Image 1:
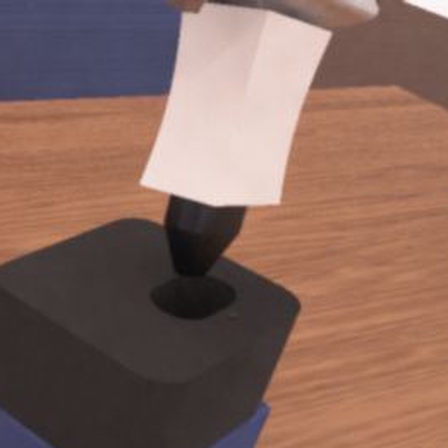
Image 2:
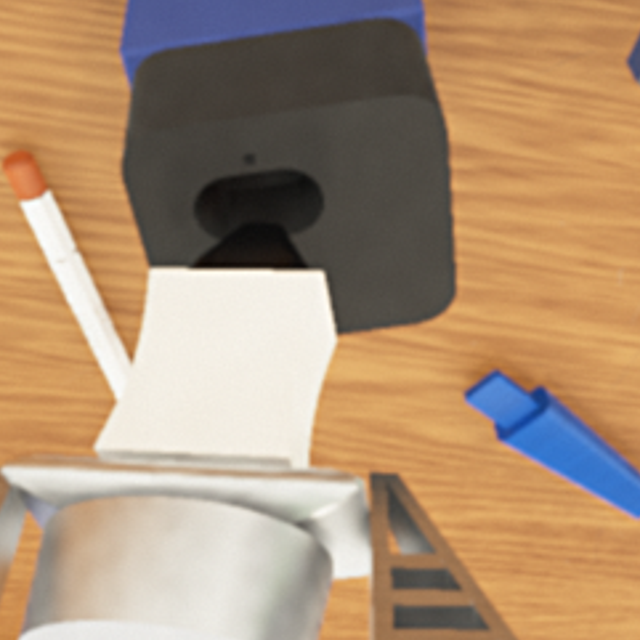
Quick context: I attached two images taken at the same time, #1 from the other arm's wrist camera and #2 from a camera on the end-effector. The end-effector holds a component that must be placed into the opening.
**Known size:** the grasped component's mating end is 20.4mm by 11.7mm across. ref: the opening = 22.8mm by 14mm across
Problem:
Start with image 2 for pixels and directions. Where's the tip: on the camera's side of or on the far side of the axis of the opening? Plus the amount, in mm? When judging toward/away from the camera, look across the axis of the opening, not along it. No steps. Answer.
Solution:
far side, 2.4 mm
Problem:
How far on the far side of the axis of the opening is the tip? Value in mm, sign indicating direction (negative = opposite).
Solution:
2.4
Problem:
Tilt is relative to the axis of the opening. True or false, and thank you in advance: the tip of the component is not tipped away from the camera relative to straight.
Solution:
True
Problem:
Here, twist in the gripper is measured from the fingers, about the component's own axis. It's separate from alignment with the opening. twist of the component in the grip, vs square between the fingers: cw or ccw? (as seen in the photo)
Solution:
ccw
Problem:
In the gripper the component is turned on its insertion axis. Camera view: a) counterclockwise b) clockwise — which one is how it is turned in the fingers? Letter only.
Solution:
a
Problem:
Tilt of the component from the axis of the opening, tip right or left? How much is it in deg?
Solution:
right, 11 degrees
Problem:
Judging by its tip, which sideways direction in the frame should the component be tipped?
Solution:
Left
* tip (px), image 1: (189, 273)
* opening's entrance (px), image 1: (193, 295)
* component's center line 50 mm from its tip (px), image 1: (259, 18)
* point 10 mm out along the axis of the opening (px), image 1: (207, 254)
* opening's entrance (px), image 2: (259, 206)
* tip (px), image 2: (262, 232)
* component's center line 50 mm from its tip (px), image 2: (204, 482)
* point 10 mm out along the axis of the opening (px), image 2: (260, 240)
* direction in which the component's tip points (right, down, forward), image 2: [0.13, -0.78, 0.61]
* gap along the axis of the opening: 4.2 mm
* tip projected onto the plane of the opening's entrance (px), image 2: (262, 218)
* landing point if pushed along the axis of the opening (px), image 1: (184, 290)
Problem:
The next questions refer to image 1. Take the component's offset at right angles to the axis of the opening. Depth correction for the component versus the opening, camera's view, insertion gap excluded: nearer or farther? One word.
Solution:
nearer
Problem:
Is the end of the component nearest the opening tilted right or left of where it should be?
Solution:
right
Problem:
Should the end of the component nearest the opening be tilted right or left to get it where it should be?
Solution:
left
